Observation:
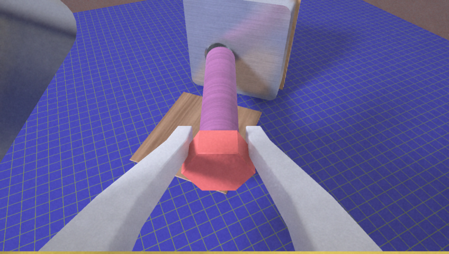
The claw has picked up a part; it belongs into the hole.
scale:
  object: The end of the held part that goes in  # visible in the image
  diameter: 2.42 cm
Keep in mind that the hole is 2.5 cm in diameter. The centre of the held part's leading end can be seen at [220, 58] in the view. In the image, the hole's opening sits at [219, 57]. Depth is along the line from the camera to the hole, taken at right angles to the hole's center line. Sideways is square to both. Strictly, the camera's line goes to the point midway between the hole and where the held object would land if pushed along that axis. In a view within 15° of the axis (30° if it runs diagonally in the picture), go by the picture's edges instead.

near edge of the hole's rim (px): [226, 47]
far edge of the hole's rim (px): [213, 66]
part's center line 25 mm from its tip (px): [220, 75]
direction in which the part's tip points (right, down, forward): [0.00, -0.71, 0.70]
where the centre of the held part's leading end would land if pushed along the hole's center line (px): [222, 55]

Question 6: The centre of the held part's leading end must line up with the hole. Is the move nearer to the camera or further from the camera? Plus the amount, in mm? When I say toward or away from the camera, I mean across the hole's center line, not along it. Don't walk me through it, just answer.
3.8 mm further

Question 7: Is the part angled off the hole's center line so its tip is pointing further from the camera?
yes

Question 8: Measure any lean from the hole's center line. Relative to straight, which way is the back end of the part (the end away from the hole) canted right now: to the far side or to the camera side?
Camera side

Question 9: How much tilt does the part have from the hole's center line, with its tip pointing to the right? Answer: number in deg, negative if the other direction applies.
-16

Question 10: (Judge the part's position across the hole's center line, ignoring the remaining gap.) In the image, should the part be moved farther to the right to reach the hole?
No
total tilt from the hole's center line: 19°
